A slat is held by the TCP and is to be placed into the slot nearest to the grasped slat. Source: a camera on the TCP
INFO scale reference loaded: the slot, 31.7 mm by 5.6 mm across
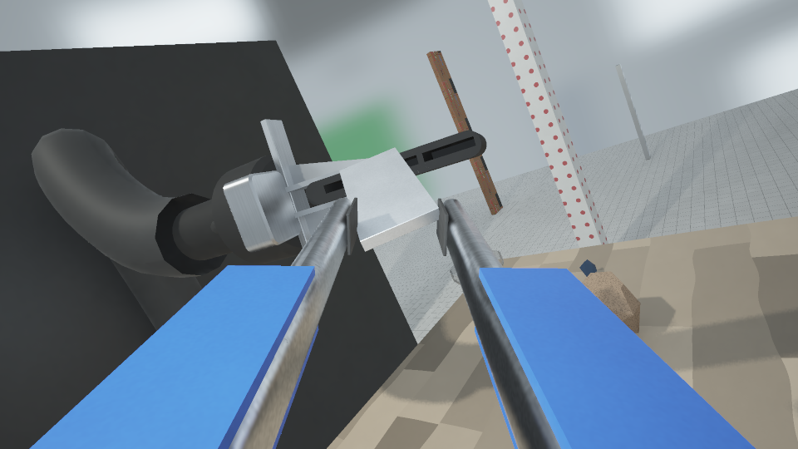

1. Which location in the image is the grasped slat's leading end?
x=368, y=163
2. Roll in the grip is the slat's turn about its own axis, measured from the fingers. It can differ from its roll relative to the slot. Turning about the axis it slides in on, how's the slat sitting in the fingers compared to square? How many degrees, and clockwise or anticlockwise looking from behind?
19 degrees anticlockwise
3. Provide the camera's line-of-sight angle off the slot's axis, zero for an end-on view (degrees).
18 deg
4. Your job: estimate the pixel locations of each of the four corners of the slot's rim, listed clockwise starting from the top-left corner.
x=370, y=170, x=416, y=155, x=418, y=163, x=372, y=178
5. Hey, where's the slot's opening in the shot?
x=393, y=167
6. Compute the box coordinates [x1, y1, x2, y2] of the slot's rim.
[370, 155, 418, 178]
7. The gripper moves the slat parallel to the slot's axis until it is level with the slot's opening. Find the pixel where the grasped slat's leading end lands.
x=392, y=161
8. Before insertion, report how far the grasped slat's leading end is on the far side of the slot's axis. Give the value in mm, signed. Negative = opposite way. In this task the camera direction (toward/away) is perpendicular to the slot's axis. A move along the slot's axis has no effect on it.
0.7
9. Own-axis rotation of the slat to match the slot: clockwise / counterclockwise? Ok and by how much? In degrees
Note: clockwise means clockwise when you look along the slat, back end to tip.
0 deg
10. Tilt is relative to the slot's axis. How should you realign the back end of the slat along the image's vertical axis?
Tilt it up
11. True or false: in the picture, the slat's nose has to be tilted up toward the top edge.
False
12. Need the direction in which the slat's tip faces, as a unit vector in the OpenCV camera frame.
[-0.24, -0.50, 0.83]
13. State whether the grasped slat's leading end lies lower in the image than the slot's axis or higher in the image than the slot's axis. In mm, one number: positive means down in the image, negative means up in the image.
-3.8
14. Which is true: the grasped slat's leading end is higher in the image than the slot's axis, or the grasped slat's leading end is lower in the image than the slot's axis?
higher
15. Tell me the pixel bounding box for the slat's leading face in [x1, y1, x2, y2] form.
[339, 147, 397, 179]
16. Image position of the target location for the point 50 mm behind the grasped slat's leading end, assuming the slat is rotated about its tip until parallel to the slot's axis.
x=321, y=167
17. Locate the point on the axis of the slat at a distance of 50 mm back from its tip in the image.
x=390, y=207
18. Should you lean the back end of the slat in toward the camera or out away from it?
away
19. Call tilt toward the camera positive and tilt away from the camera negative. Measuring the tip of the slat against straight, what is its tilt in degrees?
-30°
